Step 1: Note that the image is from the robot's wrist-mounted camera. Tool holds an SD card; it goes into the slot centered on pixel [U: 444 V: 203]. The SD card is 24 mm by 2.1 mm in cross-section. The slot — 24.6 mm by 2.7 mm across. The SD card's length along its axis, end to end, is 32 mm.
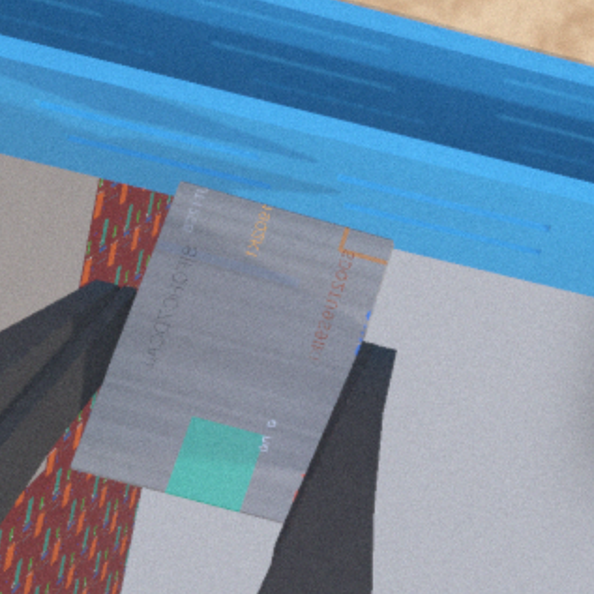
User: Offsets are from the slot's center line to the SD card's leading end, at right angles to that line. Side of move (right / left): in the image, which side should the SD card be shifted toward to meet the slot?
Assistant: Right
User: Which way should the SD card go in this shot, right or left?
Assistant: It should go right.
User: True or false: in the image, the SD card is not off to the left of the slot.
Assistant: False
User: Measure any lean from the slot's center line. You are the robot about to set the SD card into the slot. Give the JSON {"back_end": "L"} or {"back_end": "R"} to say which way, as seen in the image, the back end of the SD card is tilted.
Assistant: {"back_end": "L"}
